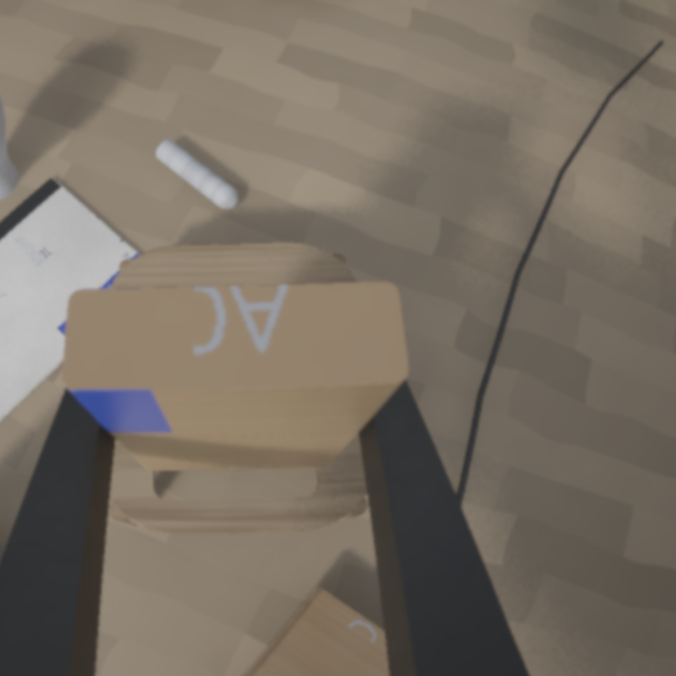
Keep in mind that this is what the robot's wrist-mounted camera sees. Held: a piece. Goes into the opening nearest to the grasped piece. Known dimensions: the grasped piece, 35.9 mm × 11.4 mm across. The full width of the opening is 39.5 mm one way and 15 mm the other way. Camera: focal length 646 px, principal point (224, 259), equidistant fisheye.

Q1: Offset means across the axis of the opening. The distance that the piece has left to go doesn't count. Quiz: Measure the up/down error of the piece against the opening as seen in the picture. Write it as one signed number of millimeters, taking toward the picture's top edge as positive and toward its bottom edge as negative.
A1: +0.8 mm
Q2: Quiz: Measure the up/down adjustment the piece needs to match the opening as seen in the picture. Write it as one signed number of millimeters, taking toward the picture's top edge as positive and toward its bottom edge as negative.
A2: -0.8 mm
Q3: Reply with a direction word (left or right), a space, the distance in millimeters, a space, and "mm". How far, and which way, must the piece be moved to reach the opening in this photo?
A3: left 0.7 mm
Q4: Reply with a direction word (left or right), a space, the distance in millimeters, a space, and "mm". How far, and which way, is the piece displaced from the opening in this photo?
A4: right 0.7 mm
